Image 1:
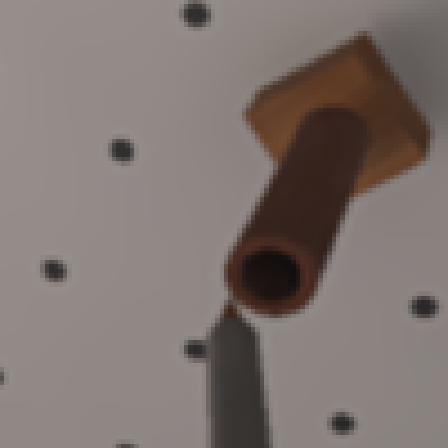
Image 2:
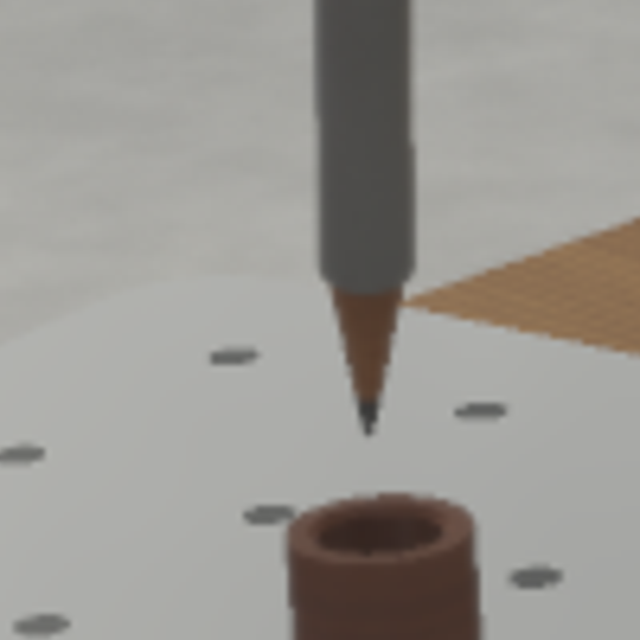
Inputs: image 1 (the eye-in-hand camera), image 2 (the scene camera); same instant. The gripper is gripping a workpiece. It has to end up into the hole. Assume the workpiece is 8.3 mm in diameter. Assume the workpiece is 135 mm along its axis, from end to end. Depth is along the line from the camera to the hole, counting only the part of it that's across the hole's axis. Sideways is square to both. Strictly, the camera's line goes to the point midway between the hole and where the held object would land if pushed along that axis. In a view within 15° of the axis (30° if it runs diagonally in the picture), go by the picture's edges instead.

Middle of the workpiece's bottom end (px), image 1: (229, 300)
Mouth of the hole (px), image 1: (270, 277)
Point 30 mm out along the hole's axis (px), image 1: (230, 361)
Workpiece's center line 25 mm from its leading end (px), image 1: (233, 358)
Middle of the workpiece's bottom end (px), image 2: (368, 434)
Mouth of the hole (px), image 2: (379, 528)
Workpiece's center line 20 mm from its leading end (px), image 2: (366, 243)
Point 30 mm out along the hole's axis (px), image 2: (356, 198)
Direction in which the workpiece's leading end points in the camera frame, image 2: [0.01, 0.82, 0.57]
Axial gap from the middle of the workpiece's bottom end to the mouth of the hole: 6.5 mm
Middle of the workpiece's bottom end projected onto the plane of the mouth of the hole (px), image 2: (373, 504)
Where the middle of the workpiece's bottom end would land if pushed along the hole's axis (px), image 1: (238, 283)

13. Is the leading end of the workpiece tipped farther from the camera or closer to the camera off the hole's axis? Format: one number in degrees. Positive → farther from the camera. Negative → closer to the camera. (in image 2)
15.7

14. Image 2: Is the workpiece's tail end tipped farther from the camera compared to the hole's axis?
No

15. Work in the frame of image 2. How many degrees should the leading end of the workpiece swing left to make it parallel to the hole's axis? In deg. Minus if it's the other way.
-2.7

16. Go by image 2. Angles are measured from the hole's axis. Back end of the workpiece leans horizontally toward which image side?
Right

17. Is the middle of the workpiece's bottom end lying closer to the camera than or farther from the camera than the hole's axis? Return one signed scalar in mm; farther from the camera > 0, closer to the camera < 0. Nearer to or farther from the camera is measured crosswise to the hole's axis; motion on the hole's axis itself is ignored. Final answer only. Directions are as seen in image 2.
5.9
